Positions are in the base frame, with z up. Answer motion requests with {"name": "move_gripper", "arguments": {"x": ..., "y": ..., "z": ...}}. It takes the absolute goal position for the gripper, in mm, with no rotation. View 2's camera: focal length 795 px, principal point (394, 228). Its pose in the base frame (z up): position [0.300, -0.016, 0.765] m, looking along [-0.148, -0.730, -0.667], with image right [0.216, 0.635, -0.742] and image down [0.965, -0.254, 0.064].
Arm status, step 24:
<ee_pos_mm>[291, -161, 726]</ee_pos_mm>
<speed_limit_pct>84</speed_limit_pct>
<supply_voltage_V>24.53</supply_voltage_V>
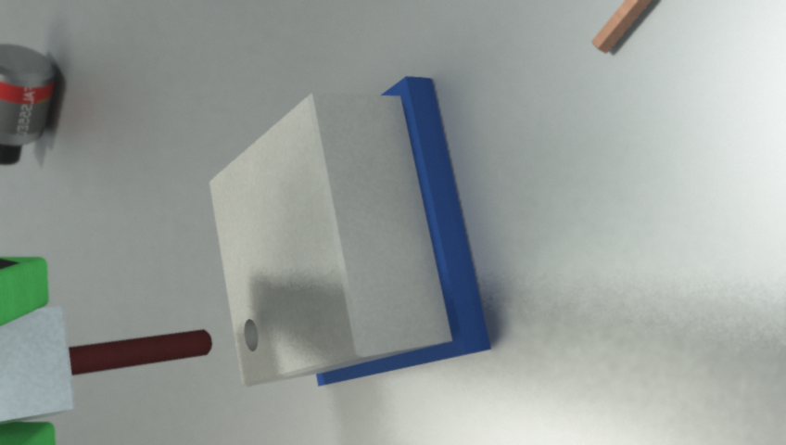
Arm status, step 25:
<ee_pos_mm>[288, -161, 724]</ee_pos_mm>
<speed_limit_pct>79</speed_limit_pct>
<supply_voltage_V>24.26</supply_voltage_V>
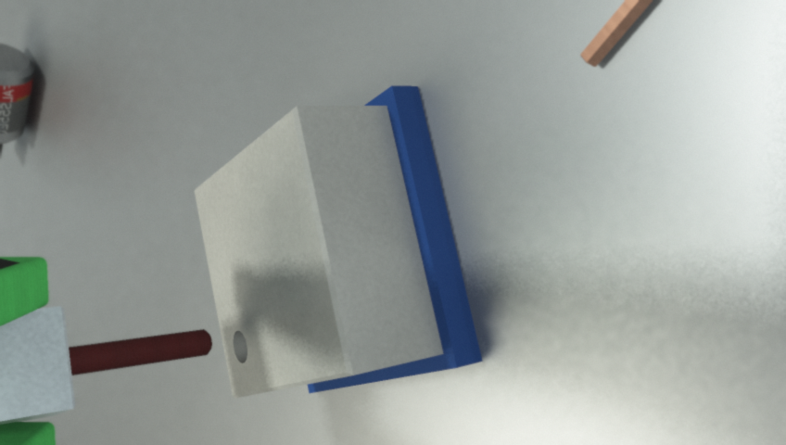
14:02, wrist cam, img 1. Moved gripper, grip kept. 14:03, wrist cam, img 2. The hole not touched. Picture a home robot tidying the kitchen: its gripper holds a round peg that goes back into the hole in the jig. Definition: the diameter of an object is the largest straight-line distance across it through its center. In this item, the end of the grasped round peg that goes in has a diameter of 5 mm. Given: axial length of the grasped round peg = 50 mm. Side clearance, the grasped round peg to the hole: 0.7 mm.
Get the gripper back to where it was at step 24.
{"name": "move_gripper", "arguments": {"x": 291, "y": -161, "z": 726}}

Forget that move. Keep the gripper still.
{"name": "move_gripper", "arguments": {"x": 288, "y": -161, "z": 724}}
